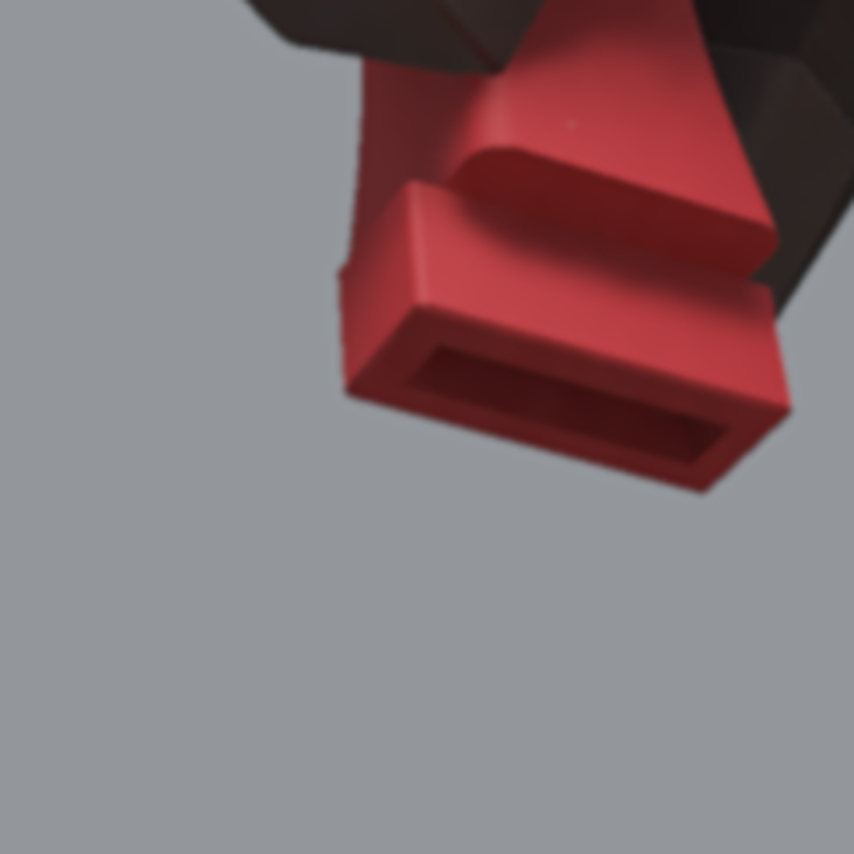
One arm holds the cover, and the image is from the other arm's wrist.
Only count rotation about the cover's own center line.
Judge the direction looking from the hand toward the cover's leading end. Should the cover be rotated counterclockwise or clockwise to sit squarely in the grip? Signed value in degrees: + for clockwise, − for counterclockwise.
-31
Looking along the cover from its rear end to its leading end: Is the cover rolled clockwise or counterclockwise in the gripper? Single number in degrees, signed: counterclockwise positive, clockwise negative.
-31
